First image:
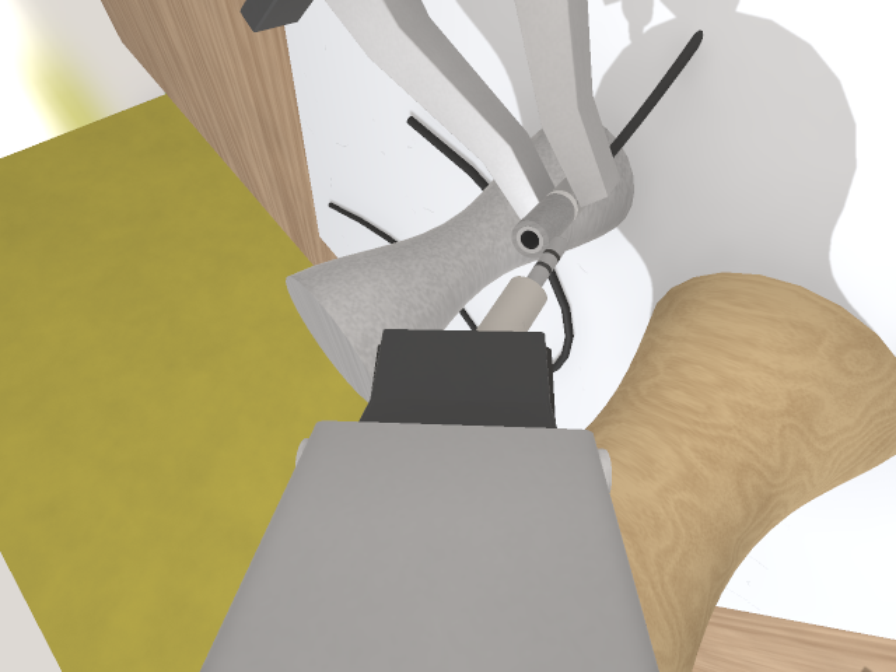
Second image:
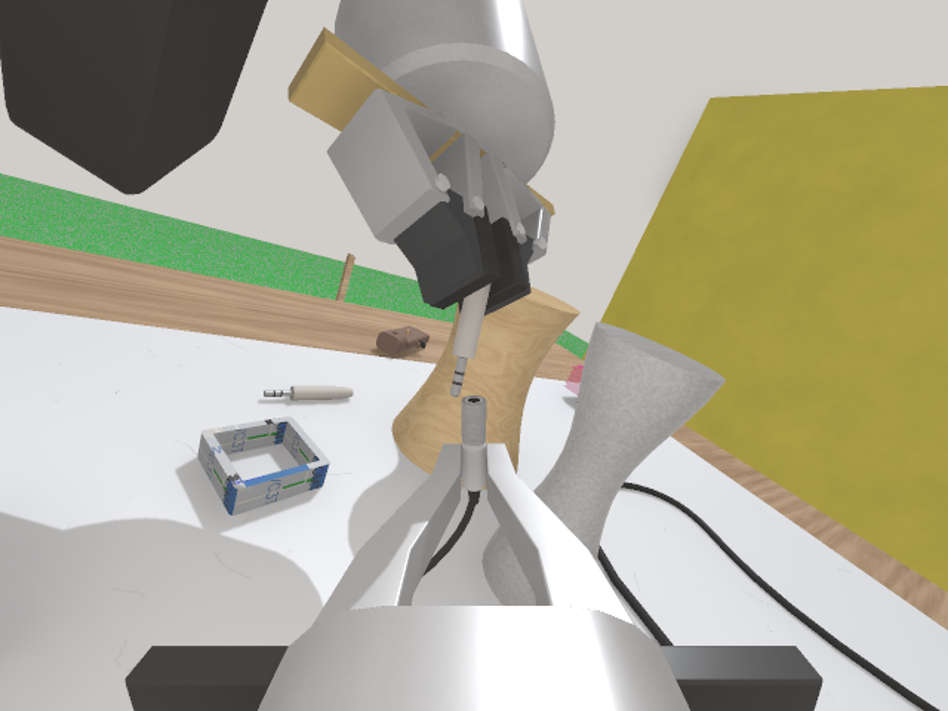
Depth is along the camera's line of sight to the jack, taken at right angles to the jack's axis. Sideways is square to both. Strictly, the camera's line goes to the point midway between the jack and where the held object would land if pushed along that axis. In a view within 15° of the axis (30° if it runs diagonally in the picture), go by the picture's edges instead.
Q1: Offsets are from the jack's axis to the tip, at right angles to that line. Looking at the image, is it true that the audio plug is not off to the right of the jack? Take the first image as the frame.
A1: No
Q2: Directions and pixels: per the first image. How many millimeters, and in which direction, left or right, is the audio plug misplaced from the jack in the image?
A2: 5 mm, right
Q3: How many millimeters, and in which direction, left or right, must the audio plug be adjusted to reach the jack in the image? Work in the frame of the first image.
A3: 5 mm, left
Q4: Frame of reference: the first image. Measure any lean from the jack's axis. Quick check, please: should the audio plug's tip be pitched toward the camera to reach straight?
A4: No
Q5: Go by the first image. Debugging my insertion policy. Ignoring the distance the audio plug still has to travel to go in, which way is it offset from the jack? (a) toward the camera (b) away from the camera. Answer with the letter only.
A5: a
